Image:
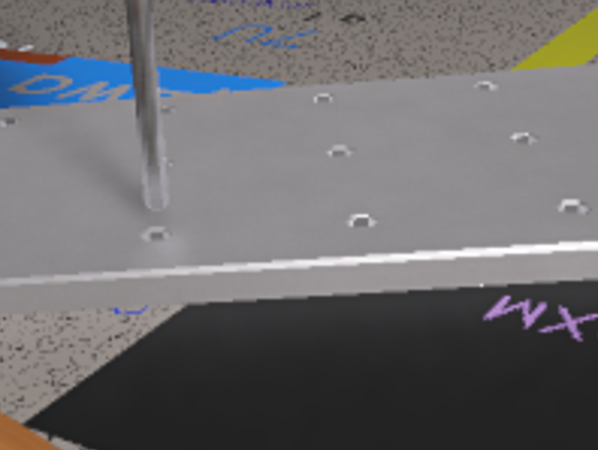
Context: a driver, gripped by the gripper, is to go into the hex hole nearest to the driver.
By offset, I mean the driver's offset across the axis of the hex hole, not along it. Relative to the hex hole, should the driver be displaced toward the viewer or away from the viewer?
Toward the viewer
